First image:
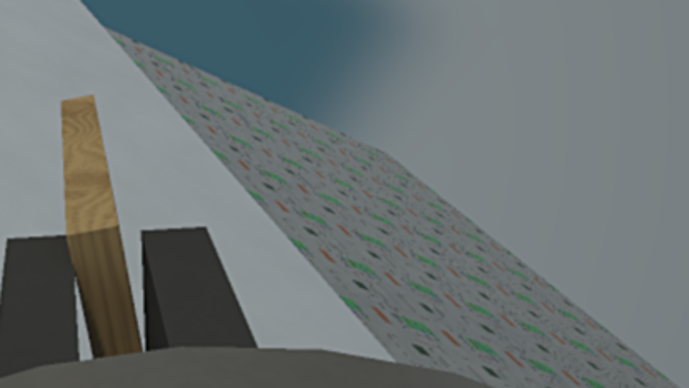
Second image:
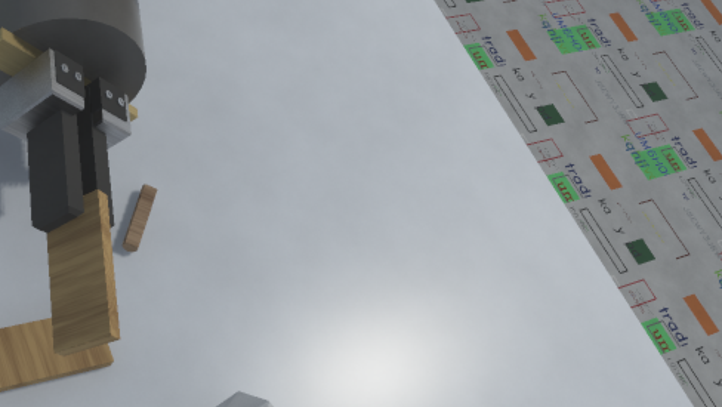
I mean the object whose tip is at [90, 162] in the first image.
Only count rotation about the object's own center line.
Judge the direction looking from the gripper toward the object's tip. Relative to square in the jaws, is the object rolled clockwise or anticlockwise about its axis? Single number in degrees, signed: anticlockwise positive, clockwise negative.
8.0
